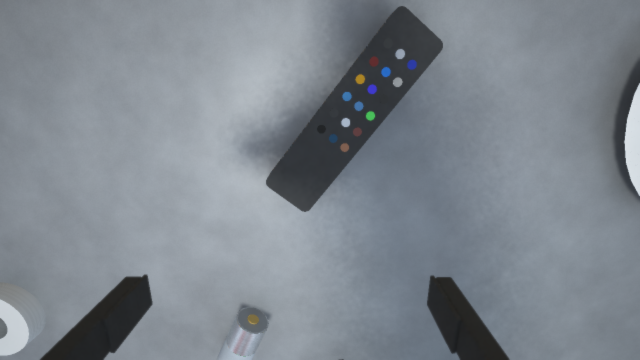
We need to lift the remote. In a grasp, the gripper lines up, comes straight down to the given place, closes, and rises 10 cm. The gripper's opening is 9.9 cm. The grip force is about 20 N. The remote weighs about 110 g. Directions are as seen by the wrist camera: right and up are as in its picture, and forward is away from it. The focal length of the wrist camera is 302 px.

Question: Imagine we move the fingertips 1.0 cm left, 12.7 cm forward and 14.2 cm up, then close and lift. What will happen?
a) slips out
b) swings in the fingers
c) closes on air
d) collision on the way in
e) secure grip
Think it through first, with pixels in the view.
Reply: Open fingertips: (230, 47) and (357, 48)
Their height above the table: 0.6 cm
Way in: a finger hits the remote at (361, 54).
Answer: d
